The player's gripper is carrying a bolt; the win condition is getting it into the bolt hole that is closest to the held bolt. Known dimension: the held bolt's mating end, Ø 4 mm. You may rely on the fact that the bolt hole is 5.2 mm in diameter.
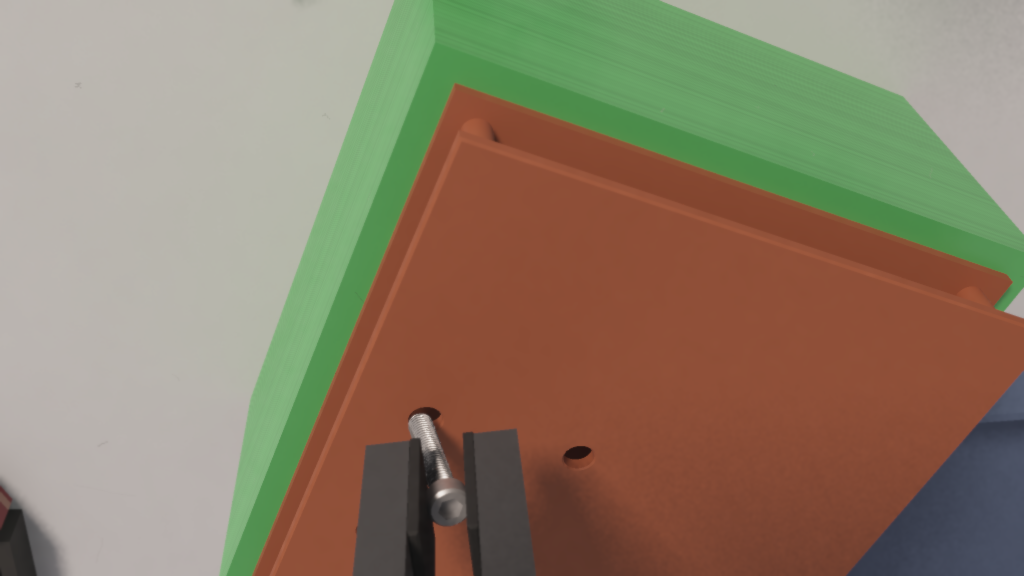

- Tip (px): (420, 423)
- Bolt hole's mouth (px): (426, 420)
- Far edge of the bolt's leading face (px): (420, 434)
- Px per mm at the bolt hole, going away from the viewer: 4.6
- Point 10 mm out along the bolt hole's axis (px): (427, 465)
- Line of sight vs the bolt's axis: 31°
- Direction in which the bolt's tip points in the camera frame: [-0.25, -0.37, 0.89]
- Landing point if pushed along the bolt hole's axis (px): (419, 420)

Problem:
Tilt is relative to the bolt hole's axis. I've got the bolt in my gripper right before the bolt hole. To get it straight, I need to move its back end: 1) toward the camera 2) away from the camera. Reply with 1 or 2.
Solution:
2

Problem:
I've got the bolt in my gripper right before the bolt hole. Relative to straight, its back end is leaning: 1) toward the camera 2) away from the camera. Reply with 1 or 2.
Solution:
1

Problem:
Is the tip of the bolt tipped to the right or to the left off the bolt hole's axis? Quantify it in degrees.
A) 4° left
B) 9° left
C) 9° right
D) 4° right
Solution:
B

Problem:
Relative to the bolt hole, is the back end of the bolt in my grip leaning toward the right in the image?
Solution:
Yes
